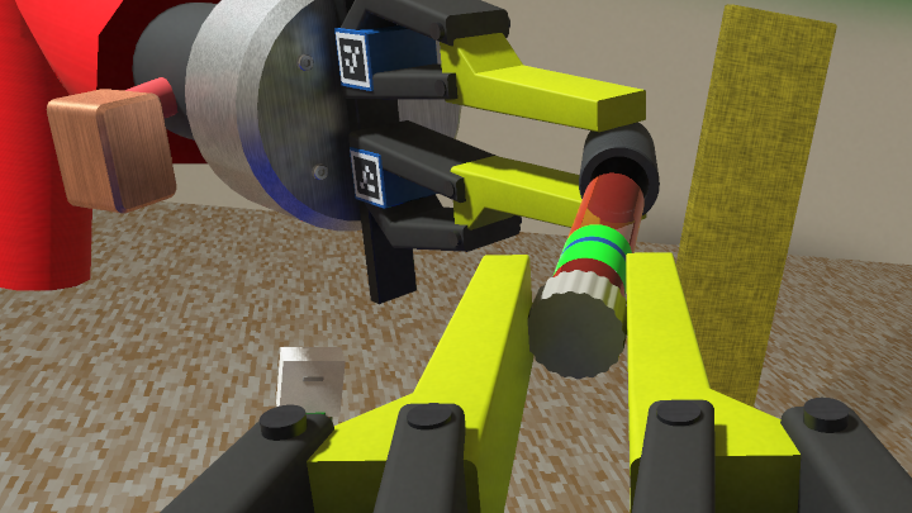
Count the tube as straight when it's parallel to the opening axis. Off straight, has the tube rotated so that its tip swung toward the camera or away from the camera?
Toward the camera
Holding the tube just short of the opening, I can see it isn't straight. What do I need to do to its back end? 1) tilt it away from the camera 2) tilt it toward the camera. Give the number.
2
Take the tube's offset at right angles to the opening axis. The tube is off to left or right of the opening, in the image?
Left
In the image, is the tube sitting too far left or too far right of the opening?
Left
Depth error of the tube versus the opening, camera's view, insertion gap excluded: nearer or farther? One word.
nearer
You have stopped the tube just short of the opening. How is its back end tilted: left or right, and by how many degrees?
Left, 6°
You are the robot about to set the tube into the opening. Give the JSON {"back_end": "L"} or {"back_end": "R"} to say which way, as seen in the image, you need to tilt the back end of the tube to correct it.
{"back_end": "R"}
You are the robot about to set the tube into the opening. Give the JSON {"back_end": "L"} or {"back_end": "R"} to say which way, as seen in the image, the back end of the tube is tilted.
{"back_end": "L"}
